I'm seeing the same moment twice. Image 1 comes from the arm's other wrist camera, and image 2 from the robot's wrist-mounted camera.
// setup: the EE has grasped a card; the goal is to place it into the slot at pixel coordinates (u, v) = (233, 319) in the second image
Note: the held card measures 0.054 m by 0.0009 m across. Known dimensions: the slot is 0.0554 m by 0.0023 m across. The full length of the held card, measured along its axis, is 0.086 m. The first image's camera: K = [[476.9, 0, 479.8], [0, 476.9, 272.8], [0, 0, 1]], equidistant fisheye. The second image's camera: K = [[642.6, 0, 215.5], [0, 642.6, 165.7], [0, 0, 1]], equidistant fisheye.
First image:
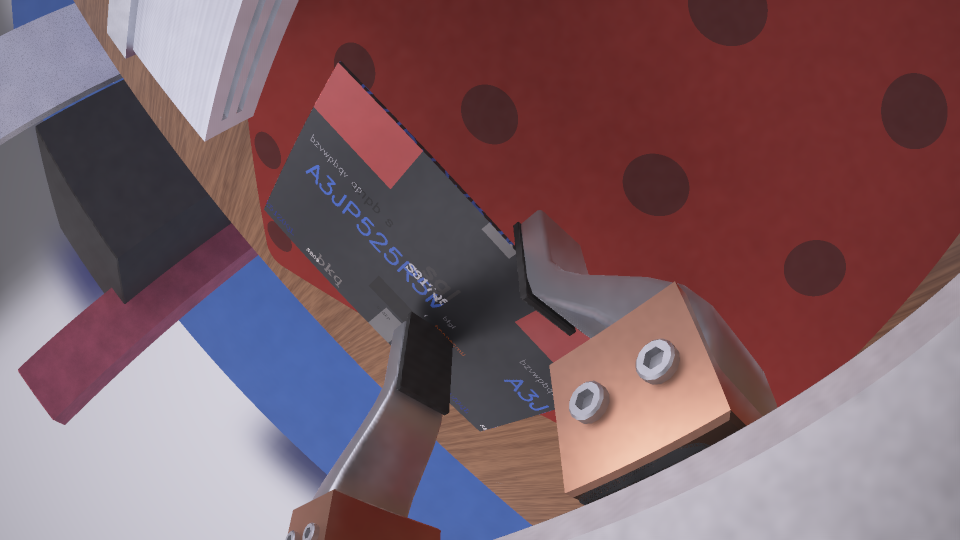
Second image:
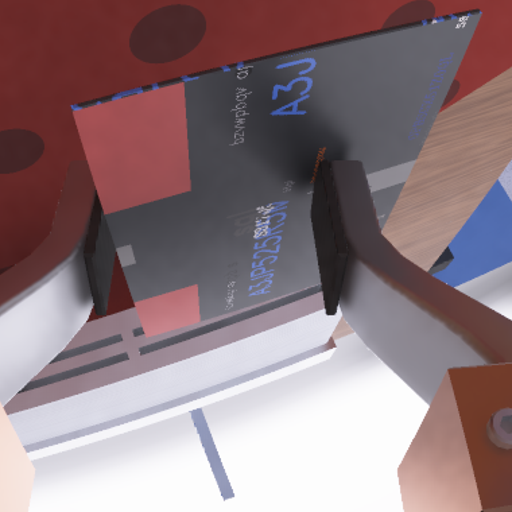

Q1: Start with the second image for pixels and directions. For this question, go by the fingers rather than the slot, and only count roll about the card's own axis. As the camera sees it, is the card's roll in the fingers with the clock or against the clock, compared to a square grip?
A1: against the clock
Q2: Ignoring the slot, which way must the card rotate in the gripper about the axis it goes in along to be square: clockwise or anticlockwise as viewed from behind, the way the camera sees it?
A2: clockwise
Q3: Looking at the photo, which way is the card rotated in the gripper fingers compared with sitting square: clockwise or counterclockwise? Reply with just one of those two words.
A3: counterclockwise
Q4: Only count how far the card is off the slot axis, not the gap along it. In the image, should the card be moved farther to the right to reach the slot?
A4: No
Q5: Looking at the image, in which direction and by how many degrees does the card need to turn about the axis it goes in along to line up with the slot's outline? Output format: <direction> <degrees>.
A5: counterclockwise 2
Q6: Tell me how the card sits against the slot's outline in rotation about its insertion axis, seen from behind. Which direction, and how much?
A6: Clockwise, 2 degrees
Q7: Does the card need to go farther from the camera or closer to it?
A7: Farther from the camera, by 4.9 mm.
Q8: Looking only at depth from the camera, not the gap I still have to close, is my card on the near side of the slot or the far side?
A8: It's on the near side.
